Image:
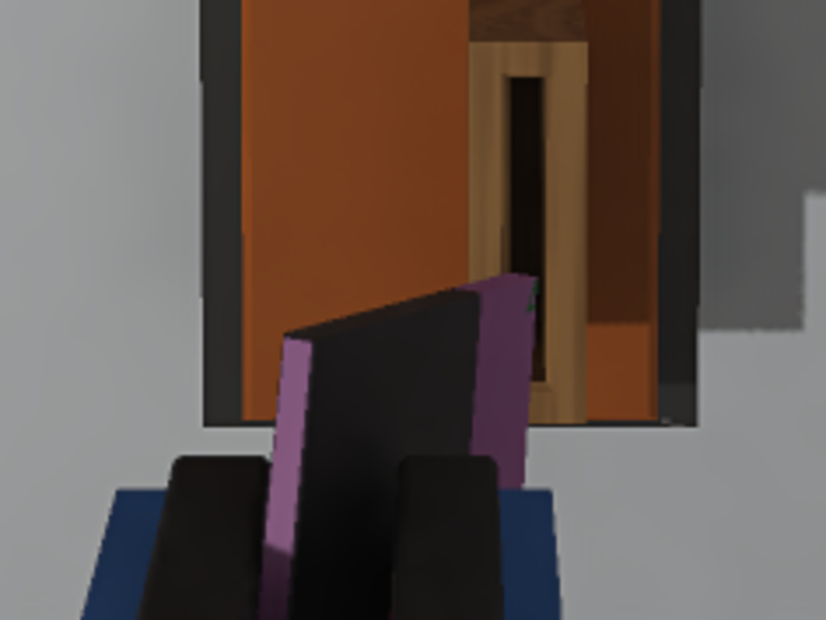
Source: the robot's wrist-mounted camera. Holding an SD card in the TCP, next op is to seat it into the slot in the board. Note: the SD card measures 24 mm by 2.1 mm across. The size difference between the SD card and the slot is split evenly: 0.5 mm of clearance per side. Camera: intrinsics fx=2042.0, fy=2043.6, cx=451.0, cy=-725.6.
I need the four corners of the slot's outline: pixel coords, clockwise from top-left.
(509,80), (547,80), (546,385), (508,385)
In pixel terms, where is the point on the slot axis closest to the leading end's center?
(542,438)
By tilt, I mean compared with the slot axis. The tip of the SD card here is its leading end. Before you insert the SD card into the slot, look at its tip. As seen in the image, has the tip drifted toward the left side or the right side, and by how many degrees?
The right side, 23 degrees
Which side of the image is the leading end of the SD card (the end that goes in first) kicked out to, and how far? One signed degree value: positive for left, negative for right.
-23°
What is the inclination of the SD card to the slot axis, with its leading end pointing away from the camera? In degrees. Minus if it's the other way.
25
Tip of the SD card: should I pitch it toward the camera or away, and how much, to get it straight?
Toward, 25°
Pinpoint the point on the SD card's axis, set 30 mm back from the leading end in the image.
(292,577)
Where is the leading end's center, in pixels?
(511,472)
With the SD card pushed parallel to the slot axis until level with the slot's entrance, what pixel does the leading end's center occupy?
(501,262)
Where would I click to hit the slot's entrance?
(527,233)
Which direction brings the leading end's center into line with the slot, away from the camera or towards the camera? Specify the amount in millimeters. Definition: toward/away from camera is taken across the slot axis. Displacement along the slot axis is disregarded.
towards, 2.2 mm
